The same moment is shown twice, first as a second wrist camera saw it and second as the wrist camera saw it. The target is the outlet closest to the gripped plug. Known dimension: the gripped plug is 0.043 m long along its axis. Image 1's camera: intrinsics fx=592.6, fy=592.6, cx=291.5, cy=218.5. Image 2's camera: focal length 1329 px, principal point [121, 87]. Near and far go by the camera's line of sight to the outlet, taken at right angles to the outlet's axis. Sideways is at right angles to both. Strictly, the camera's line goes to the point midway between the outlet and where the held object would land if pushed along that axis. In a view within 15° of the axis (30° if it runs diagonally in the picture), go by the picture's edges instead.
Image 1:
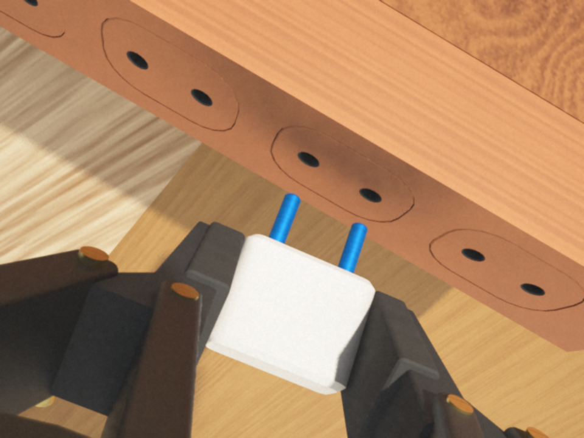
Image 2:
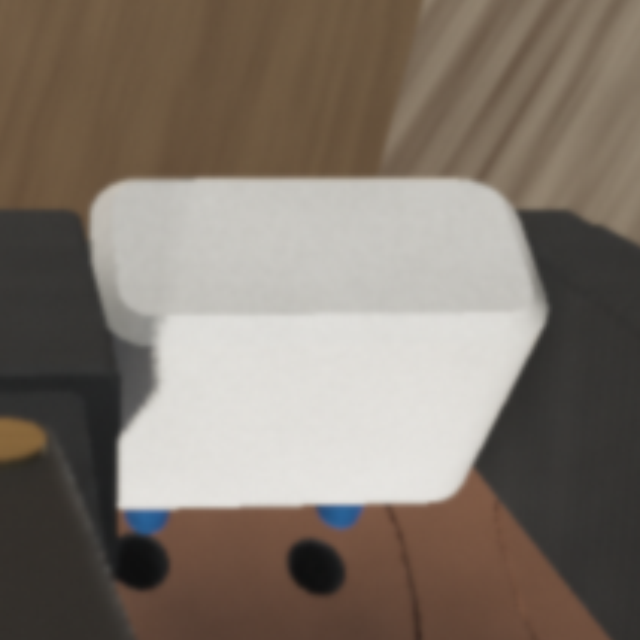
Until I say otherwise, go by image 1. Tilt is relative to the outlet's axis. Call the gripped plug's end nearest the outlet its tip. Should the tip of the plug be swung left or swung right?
It should be swung right.
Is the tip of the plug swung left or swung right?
It's swung left.
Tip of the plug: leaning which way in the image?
Left
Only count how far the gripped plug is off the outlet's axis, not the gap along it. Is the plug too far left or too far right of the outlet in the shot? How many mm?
Right, 1 mm
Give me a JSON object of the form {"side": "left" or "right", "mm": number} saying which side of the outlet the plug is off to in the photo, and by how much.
{"side": "right", "mm": 1}
